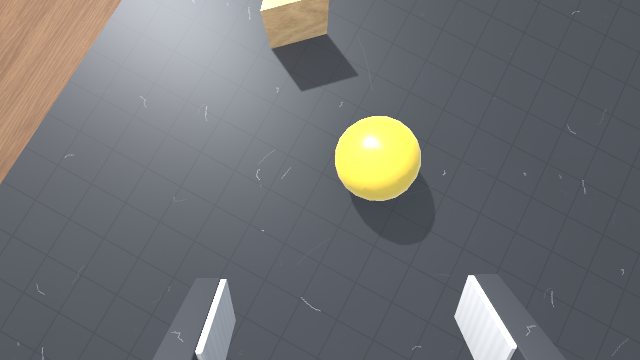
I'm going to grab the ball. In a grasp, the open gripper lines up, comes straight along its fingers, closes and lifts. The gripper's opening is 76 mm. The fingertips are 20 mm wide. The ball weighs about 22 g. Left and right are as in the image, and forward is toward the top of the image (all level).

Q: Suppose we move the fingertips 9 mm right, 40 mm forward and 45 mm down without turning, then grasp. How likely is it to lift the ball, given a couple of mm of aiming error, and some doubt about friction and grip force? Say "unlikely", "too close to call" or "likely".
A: too close to call

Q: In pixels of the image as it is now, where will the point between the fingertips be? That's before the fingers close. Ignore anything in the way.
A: (355, 188)
